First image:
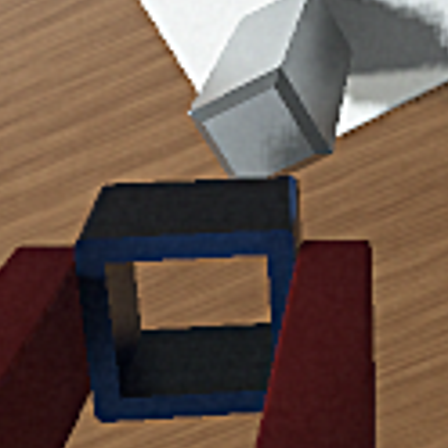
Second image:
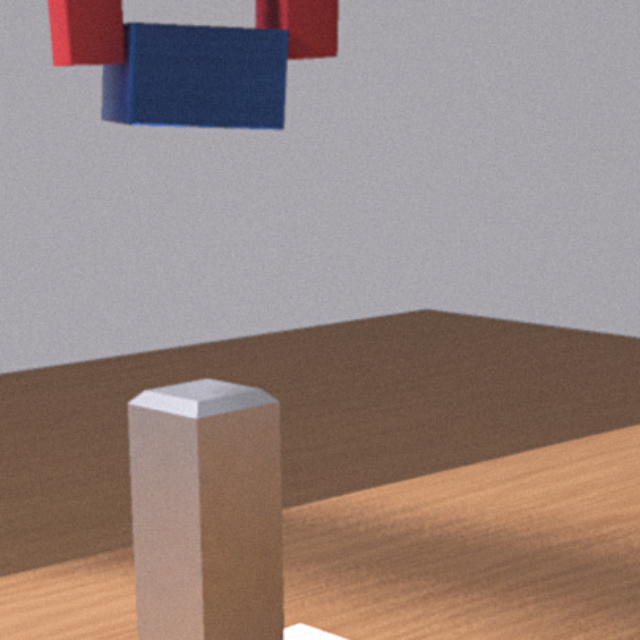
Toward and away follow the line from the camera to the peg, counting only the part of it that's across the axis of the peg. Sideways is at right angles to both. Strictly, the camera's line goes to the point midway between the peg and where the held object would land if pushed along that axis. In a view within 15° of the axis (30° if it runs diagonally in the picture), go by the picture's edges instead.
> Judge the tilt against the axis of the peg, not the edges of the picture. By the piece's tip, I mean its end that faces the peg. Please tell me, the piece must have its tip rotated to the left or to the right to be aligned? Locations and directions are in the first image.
To the right.
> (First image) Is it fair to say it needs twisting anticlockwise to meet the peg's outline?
Yes
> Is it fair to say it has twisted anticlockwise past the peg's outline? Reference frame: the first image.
No
